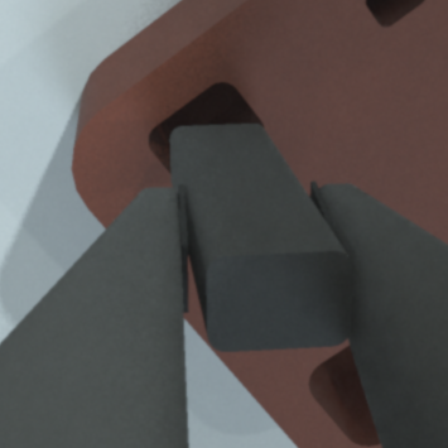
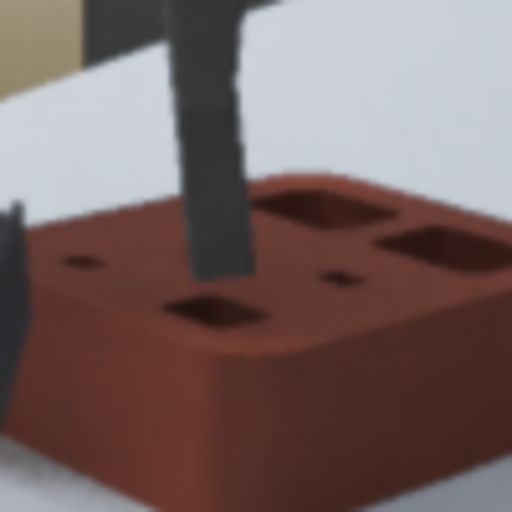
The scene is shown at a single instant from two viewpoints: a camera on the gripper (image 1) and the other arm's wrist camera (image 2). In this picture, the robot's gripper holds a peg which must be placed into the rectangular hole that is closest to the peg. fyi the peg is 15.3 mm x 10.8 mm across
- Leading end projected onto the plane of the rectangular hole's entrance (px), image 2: (221, 308)
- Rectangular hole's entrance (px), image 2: (215, 311)
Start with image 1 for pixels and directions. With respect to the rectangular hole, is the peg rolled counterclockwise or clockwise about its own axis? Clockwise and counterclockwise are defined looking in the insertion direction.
Clockwise
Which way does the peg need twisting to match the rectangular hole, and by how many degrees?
Counterclockwise, 36.2°
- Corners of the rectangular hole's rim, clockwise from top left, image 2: (152, 306), (211, 292), (278, 316), (219, 332)
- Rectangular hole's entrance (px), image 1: (206, 136)
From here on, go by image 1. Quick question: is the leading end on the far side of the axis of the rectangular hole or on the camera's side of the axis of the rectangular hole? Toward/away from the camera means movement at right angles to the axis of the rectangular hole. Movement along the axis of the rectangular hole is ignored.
Far side
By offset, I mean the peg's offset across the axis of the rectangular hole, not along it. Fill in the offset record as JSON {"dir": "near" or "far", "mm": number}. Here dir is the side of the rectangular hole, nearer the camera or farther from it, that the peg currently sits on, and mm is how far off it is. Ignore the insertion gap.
{"dir": "far", "mm": 1.4}
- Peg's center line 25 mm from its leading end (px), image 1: (238, 205)
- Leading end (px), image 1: (218, 158)
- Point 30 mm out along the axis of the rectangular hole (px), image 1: (220, 208)
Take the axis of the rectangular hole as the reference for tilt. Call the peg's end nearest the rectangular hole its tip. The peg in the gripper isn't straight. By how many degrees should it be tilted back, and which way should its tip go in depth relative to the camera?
5.2°, tip toward the camera
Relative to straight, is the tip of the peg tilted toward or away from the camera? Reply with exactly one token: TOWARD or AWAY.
AWAY
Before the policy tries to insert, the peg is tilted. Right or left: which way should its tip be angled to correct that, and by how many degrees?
Right, 2.9 degrees
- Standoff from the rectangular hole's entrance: 0.0073 m
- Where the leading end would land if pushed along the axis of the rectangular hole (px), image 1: (215, 142)
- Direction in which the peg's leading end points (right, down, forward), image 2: [0.08, 0.97, 0.25]
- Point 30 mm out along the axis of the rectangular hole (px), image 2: (216, 138)
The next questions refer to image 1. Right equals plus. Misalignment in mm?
1.2 mm
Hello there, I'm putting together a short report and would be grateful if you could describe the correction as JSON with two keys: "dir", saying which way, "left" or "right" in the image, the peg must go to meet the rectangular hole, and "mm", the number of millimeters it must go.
{"dir": "left", "mm": 1.2}
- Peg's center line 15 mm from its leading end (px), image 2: (213, 180)
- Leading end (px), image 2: (221, 267)
